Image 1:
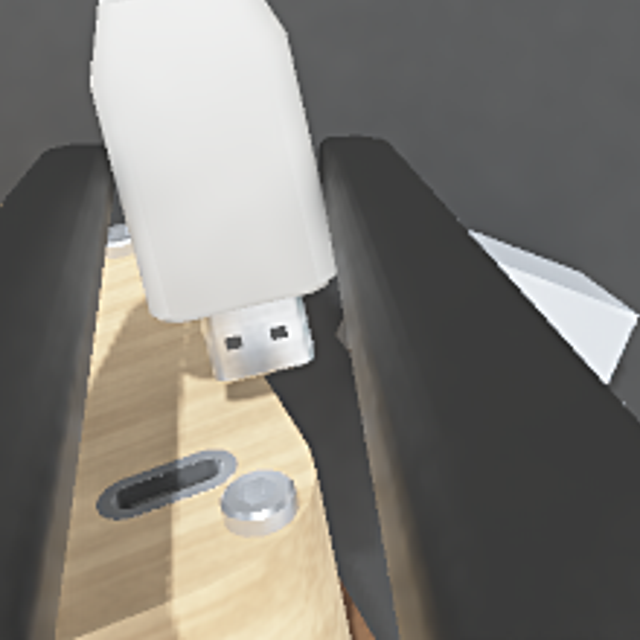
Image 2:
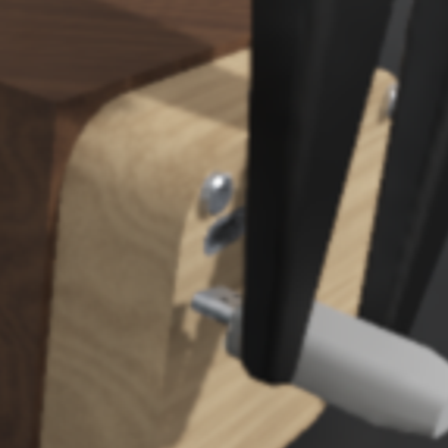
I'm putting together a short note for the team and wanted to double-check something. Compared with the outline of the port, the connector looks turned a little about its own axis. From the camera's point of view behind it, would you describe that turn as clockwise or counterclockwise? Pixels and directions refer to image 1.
Clockwise
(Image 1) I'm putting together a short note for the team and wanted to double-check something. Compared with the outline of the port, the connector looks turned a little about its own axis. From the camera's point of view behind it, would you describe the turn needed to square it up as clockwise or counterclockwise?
Counterclockwise
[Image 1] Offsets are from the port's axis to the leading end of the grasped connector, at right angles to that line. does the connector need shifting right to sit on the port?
no
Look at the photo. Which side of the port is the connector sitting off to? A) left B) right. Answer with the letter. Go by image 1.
B
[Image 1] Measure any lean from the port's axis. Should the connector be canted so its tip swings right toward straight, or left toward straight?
Left
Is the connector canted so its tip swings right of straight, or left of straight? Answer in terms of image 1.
Right
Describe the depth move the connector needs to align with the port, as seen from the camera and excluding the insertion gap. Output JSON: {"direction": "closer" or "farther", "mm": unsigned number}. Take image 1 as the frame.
{"direction": "closer", "mm": 6}
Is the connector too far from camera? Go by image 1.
Yes
